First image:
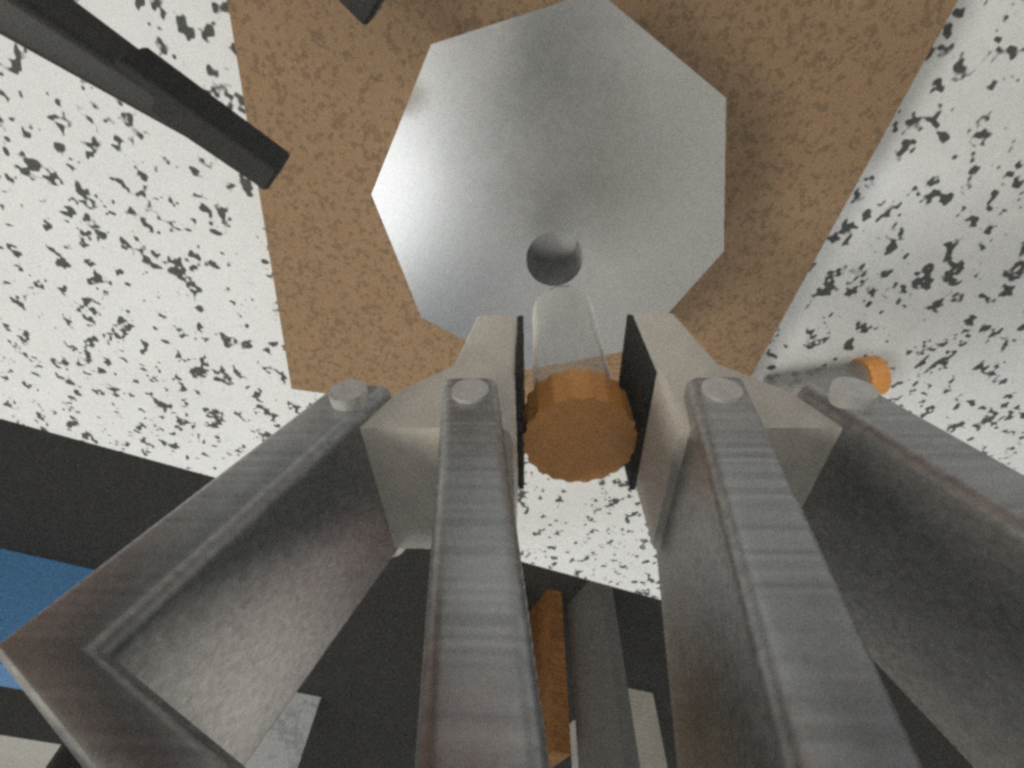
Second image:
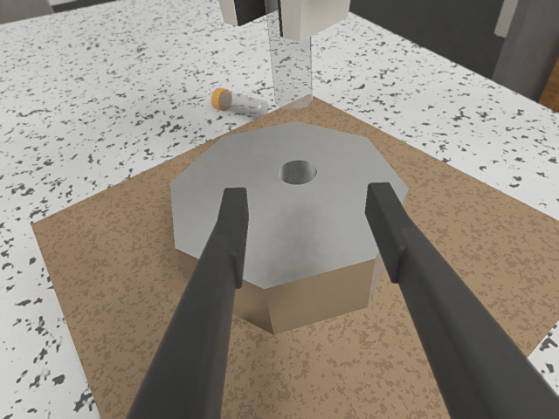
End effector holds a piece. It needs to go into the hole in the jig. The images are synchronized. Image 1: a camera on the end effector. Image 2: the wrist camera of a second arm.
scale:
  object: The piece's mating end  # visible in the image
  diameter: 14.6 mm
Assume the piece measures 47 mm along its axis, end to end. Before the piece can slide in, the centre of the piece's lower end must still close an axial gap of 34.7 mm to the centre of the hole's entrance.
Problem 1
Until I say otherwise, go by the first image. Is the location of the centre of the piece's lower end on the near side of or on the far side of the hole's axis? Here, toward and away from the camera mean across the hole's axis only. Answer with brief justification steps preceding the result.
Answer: The first image: tip at x=562, y=311, hole at x=554, y=259
The second image: tip at x=293, y=101, hole at x=297, y=172
Let g be the gap along the axis, d the offset away from the first image's camera, and s the offset to the right in the first image
s ≈ 0.3 mm
In the first image it looks 12.6 mm out along the axis: 0.34 g + 0.94 d = 12.6
In the second image it looks 27.5 mm out along the axis: 0.78 g + 0.52 d + 0.35 s = 27.5
Solving: g = 34.5 mm, d = 0.9 mm
=> far side

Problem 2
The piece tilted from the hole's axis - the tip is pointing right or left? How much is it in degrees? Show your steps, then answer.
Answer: Tip at x=562, y=311
30 mm back along its center line: x=571, y=381
If it were straight, that would be at x=571, y=381
The difference has a component of 0.0 px left
At about 5.3 px/mm, that's 0.0 / 5.3 = 0.0 mm
Its rear end leans asin(0.0 / 30) = 0° that way
=> 0°

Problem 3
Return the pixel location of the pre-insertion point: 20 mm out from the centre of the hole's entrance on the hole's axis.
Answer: x=557, y=284

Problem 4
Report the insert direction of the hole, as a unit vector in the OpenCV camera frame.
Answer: [0.04, -0.57, 0.82]

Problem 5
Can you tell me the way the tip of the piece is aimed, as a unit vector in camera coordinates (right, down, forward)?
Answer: [0.04, -0.57, 0.82]

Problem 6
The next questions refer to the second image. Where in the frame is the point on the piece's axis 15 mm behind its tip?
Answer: x=291, y=63

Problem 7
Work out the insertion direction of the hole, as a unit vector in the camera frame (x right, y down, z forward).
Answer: [0.08, 0.71, 0.70]

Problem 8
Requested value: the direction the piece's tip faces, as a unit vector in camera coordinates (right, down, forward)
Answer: [0.08, 0.71, 0.70]

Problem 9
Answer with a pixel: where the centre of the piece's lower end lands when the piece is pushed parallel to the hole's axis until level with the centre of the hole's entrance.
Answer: x=298, y=170

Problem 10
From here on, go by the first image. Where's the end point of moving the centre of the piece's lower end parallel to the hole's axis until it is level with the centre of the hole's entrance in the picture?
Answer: x=555, y=262

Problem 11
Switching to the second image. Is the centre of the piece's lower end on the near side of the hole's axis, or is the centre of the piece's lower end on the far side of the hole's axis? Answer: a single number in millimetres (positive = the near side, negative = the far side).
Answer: -1.0

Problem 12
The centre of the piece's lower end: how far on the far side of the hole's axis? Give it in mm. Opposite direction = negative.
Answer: 1.0
